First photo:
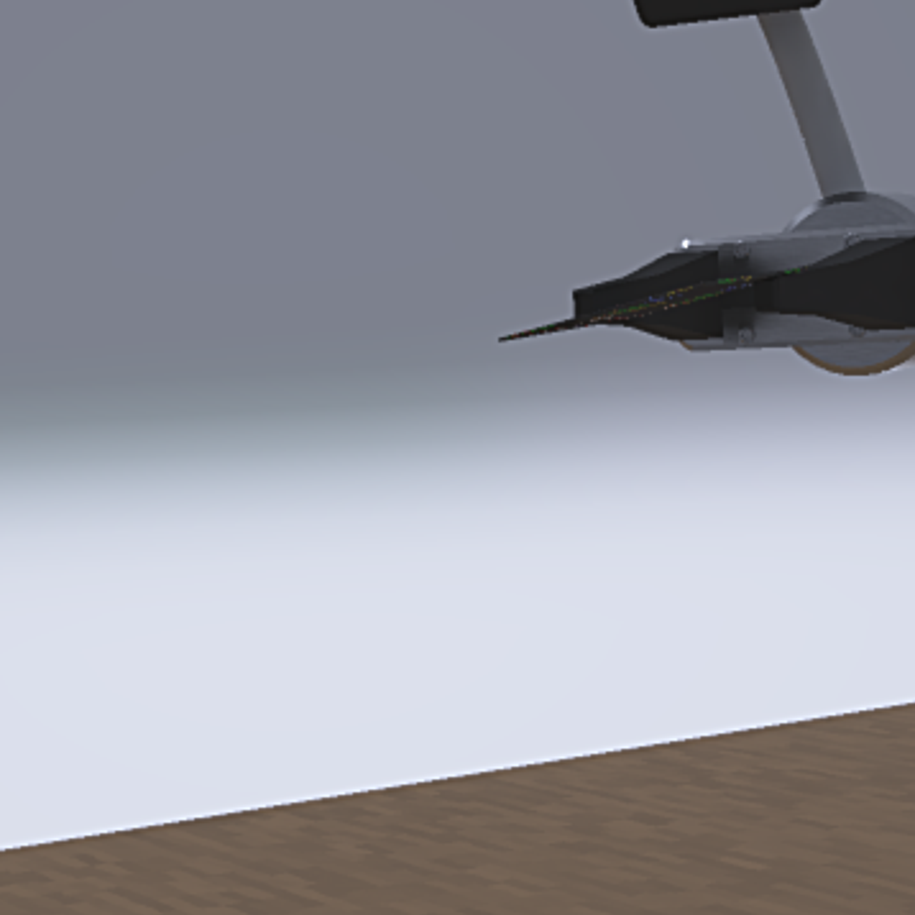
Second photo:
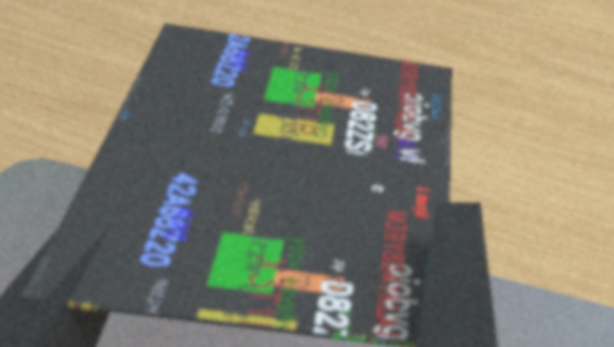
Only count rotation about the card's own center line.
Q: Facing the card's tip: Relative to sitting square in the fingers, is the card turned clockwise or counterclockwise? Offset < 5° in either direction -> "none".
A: counterclockwise
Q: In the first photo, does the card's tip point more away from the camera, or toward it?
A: toward
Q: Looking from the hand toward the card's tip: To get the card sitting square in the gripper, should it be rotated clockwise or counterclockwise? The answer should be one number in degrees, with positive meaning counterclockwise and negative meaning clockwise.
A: 11.1
